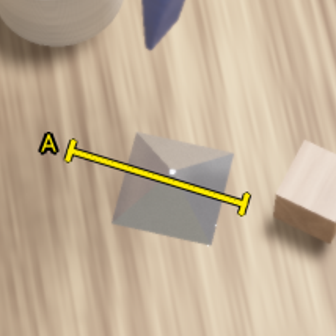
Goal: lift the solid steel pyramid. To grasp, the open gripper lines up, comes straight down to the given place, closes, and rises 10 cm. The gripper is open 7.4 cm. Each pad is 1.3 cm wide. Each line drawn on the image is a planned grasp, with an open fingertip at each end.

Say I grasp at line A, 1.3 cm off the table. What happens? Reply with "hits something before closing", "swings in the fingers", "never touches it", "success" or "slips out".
slips out
